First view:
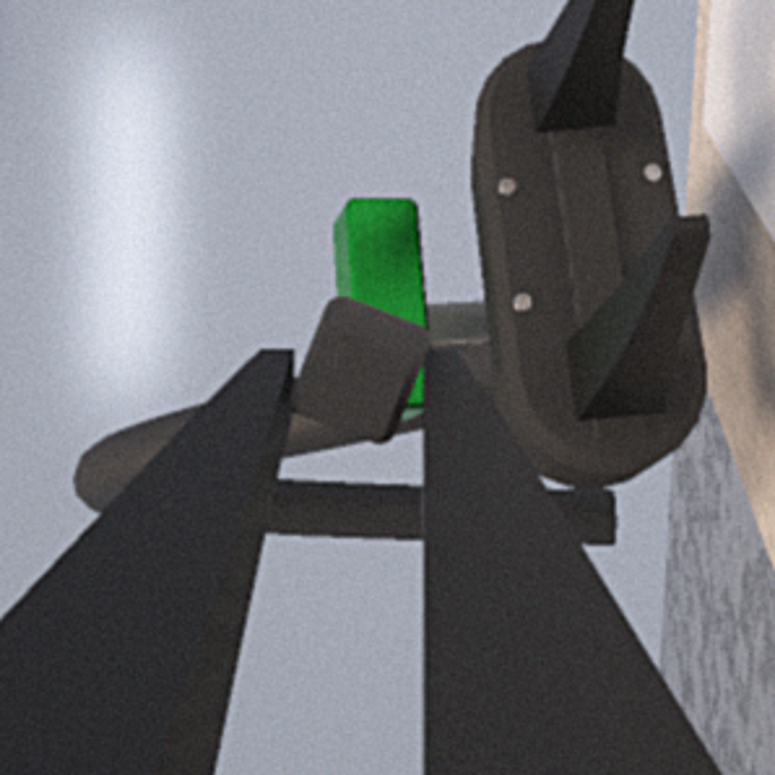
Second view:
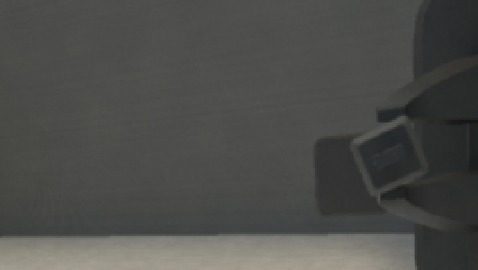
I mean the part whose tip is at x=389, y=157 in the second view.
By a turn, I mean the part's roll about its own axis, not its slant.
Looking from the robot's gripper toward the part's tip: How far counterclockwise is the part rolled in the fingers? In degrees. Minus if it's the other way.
-21

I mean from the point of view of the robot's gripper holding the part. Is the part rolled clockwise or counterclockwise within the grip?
Clockwise

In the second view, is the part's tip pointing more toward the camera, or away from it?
Toward

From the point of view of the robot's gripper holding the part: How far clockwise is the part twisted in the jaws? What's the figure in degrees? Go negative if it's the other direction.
21
